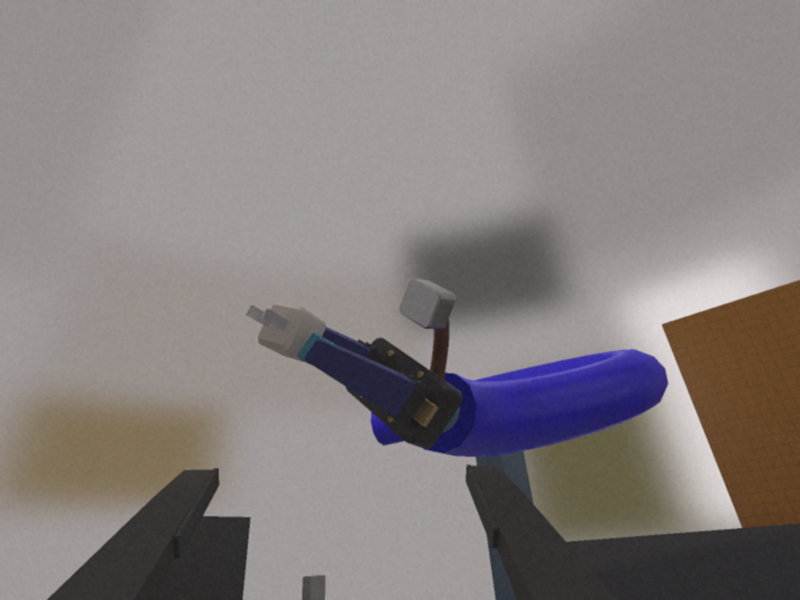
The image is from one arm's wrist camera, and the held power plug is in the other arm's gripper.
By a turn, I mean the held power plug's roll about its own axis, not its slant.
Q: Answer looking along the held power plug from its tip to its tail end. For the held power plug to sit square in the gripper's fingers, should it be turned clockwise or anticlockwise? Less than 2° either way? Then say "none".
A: Clockwise
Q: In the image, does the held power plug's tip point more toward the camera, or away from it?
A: Toward
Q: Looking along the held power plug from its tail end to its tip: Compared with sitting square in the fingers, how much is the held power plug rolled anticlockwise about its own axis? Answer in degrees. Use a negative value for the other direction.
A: -18
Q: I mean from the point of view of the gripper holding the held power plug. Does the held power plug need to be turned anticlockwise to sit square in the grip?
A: Yes
